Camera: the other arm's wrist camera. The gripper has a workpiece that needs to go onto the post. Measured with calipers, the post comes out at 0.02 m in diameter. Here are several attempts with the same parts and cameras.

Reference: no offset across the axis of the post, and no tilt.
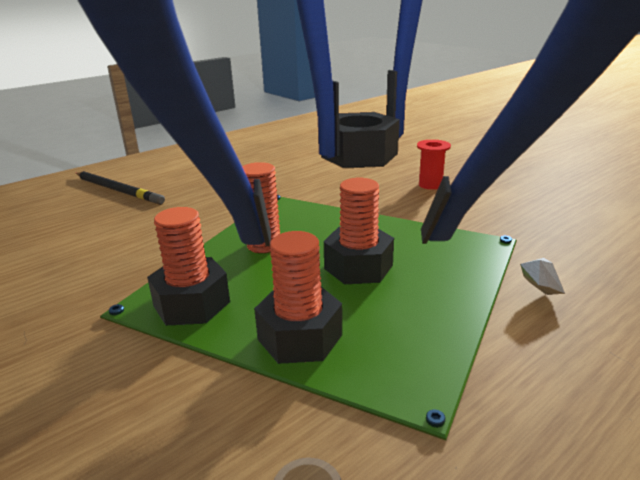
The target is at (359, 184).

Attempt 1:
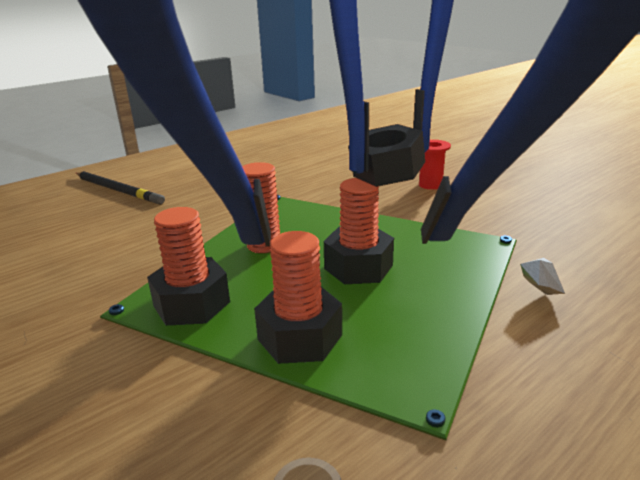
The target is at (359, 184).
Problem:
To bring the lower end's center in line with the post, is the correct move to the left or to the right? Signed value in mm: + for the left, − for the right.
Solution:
14.6

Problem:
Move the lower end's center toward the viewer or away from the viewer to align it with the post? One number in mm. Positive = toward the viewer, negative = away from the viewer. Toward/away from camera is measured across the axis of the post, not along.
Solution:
11.9

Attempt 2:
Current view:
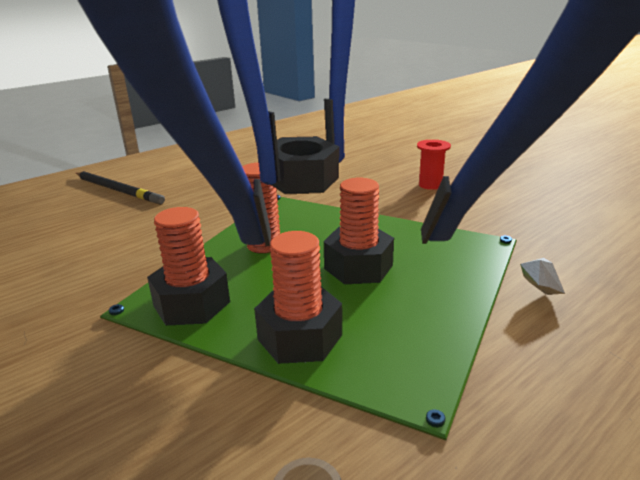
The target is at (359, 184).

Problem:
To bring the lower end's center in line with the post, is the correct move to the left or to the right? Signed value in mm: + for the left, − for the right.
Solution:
-28.3

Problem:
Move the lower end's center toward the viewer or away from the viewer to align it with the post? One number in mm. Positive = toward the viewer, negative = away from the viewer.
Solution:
4.1
